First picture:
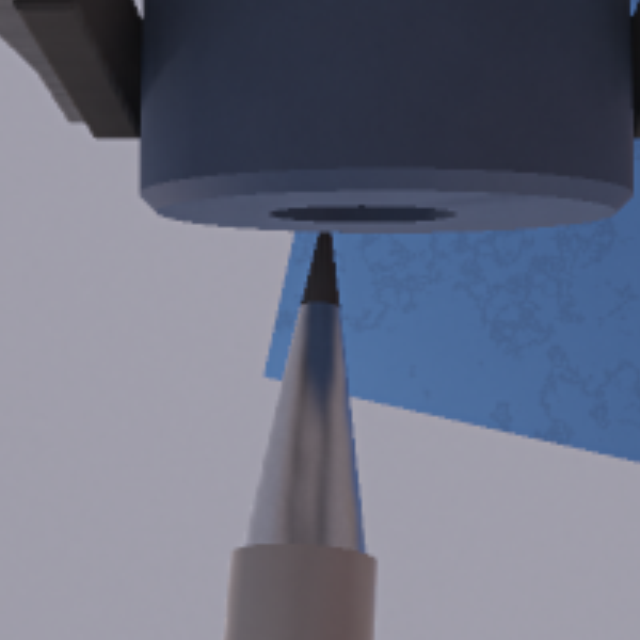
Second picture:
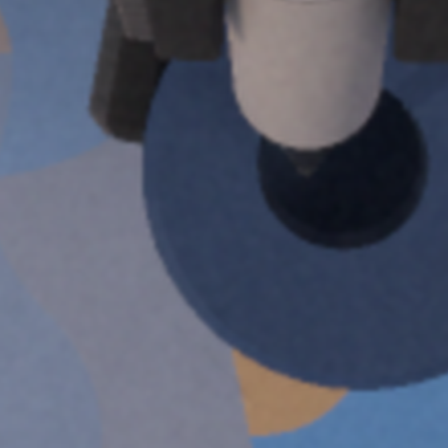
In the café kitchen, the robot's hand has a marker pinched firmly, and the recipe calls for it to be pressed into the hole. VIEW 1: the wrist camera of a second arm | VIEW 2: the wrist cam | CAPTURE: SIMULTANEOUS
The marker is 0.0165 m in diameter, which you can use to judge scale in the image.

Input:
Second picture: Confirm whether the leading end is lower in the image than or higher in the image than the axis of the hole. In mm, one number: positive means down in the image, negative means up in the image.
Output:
+0.7

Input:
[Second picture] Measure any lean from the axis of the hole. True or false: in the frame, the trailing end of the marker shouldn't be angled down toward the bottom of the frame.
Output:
False

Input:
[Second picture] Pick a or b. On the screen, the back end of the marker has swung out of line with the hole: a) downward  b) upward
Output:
b

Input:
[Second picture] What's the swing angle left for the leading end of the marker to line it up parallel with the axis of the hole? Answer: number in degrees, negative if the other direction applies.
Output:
-1
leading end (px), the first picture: (325, 233)
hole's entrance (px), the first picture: (363, 214)
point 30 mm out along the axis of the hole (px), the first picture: (362, 463)
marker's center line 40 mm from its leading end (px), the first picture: (303, 563)
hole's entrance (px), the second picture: (343, 164)
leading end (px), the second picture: (306, 170)
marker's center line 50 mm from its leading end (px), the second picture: (307, 47)
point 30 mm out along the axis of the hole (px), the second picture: (345, 179)
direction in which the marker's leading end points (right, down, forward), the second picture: [-0.01, 0.28, 0.96]
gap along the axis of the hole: 2.2 mm
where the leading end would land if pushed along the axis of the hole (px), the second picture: (306, 169)
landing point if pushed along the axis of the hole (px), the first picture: (325, 215)
